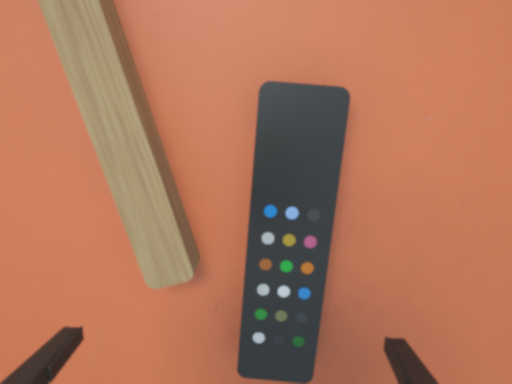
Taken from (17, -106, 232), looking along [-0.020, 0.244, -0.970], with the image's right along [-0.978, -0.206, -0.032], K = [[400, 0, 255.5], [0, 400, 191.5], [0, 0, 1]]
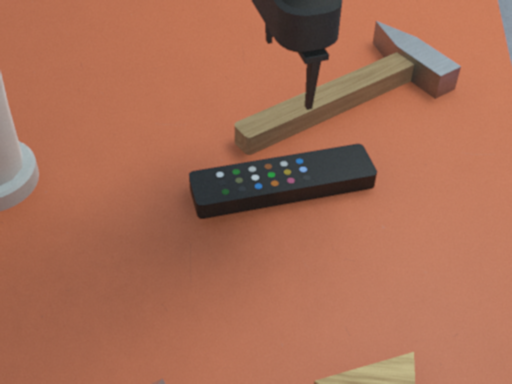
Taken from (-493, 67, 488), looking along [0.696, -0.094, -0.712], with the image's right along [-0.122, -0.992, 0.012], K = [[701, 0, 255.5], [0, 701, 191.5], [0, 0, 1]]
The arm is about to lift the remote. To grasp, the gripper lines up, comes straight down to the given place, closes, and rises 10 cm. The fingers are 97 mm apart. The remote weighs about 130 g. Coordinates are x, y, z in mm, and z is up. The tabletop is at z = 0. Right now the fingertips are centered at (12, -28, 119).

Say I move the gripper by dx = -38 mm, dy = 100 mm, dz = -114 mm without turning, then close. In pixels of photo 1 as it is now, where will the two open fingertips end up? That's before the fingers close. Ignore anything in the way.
(202, 373) and (348, 379)

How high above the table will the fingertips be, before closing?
4 mm

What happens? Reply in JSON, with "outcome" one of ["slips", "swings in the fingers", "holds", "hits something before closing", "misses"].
{"outcome": "misses"}
